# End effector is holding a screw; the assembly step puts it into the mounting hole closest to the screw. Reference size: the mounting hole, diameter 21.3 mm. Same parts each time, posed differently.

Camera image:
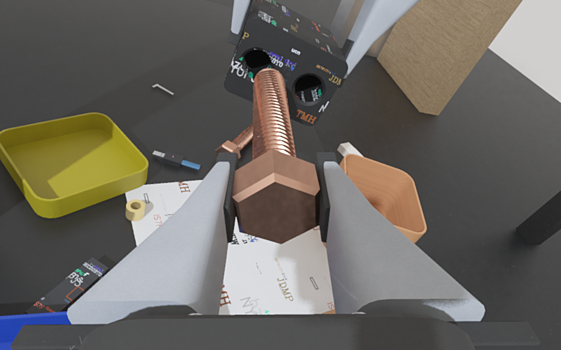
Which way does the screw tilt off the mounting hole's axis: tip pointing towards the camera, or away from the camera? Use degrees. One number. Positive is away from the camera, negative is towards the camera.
-1

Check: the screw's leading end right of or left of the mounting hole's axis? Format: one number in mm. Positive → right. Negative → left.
+9

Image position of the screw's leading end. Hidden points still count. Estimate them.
(269, 82)

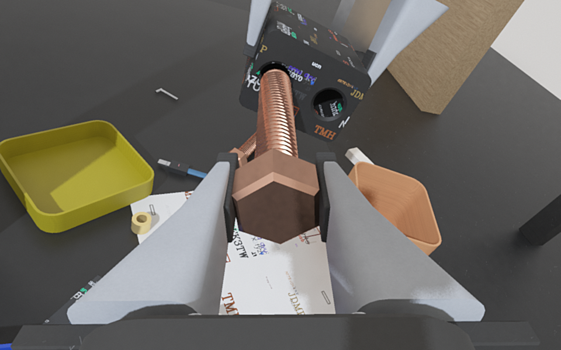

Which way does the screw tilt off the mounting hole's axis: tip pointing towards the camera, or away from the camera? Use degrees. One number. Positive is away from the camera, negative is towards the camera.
-1

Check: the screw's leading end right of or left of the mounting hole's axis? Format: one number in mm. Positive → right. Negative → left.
0

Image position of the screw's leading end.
(275, 83)

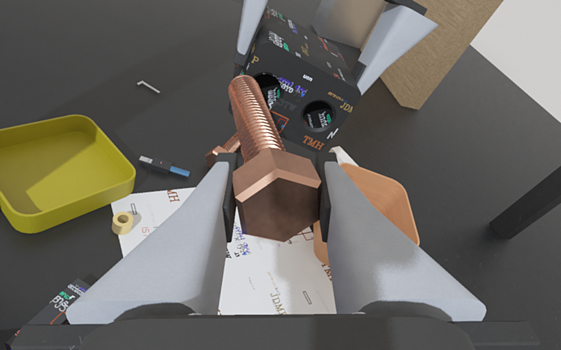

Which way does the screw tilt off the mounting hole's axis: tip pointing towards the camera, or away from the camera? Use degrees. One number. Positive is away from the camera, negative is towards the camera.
+4

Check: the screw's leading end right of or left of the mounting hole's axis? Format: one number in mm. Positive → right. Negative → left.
-14

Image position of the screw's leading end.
(243, 89)

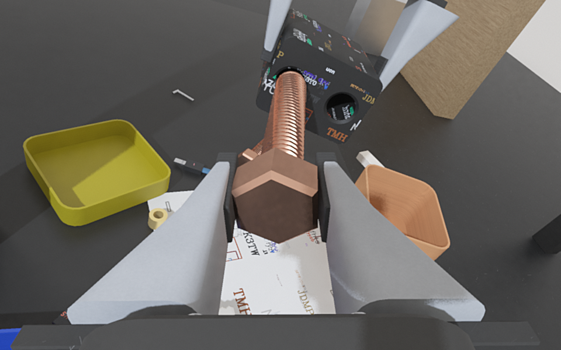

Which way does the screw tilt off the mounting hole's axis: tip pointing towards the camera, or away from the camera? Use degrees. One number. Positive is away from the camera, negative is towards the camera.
0

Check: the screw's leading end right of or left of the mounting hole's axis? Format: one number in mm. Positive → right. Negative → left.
+1

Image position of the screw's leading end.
(290, 85)

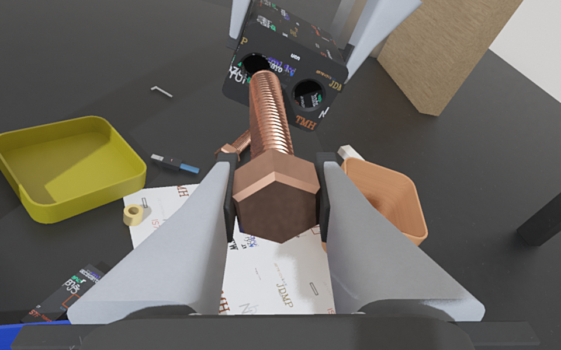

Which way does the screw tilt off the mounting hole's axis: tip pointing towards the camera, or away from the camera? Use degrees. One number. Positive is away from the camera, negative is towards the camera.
0

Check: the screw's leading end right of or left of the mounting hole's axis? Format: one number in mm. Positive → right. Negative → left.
+7

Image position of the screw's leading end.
(264, 84)

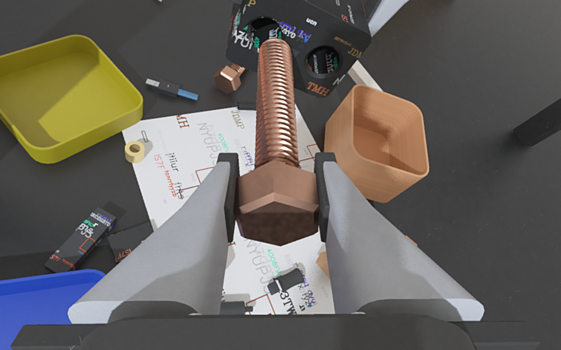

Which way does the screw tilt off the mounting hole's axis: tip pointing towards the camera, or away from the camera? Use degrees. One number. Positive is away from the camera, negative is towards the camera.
+5

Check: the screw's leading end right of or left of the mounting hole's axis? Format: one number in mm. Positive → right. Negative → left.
+6

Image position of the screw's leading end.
(274, 52)

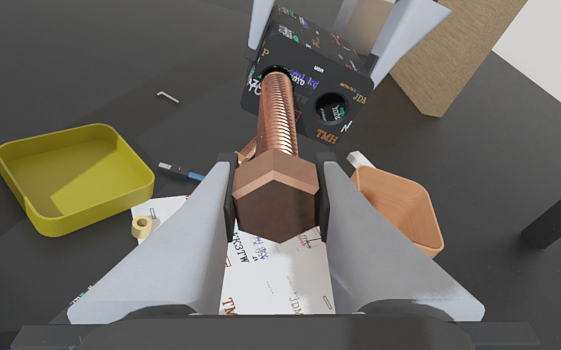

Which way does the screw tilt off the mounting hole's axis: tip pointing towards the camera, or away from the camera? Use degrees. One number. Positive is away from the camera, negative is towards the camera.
0

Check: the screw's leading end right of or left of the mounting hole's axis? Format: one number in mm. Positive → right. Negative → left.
0

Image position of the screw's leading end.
(276, 86)
